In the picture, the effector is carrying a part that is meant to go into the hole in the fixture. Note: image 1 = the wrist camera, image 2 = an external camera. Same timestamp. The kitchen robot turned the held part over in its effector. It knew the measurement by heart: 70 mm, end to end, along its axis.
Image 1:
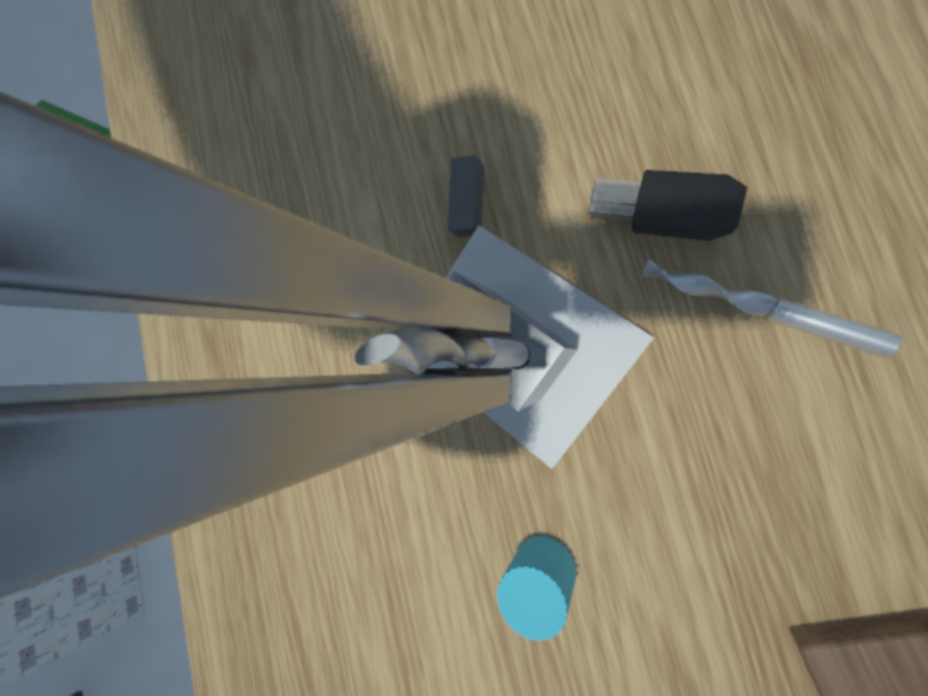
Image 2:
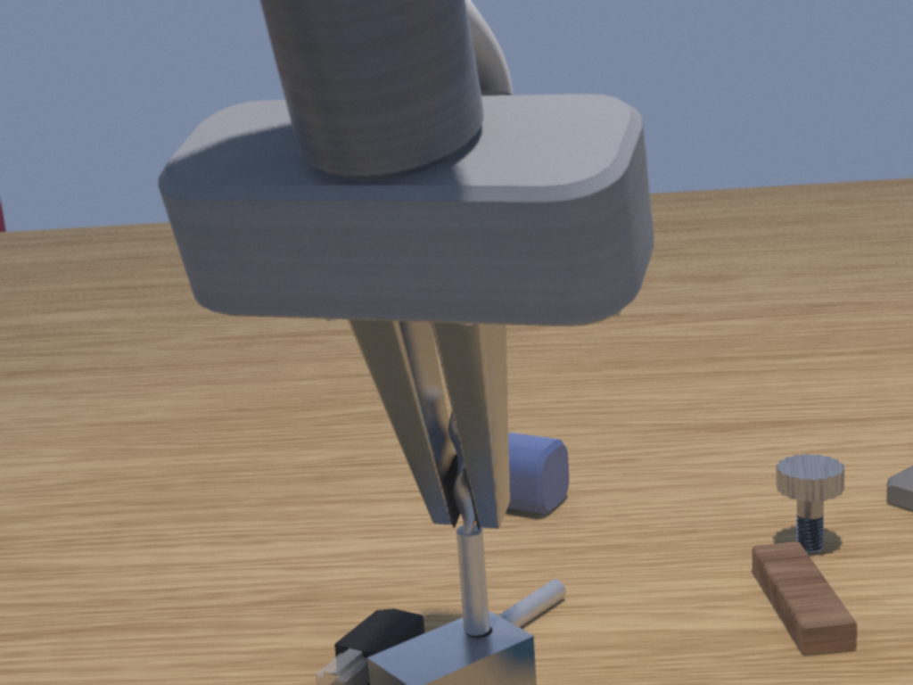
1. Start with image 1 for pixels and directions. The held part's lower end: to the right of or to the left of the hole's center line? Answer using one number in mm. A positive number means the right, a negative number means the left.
-0.2
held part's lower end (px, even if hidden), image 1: (516, 354)
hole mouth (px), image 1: (517, 355)
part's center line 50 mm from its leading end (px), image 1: (441, 351)
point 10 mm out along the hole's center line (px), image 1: (507, 355)
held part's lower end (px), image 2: (476, 630)
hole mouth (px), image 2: (479, 631)
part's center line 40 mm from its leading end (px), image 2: (467, 499)
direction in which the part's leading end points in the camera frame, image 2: [0.07, 0.95, 0.30]
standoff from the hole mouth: 0.2 mm
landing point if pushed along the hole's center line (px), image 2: (477, 631)
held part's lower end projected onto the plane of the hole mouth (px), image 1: (516, 354)
